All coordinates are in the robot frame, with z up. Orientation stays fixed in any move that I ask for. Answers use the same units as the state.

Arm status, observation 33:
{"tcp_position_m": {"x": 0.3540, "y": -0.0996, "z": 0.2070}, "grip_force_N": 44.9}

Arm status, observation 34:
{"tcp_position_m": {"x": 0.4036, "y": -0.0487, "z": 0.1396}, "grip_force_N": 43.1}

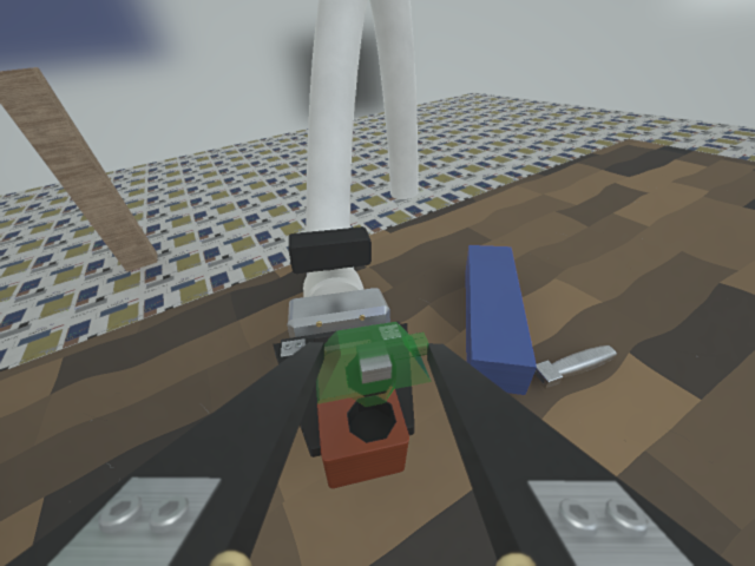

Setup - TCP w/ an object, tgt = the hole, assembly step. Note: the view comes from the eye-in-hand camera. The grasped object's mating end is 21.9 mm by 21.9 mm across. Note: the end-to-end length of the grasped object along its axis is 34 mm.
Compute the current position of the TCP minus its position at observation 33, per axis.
{"x": 0.0496, "y": 0.0509, "z": -0.0674}
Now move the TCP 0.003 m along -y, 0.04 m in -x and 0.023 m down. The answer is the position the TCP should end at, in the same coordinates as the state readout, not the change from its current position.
{"x": 0.3636, "y": -0.0517, "z": 0.1166}
